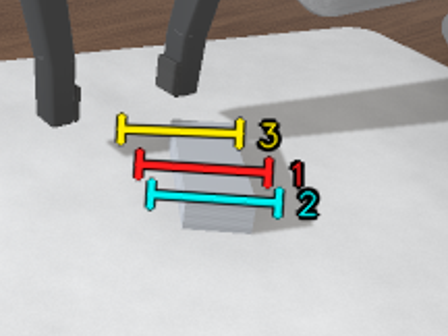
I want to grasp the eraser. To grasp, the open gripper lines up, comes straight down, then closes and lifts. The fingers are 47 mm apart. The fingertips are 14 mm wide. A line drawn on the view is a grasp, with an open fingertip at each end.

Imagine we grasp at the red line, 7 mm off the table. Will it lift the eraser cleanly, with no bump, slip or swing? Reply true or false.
true
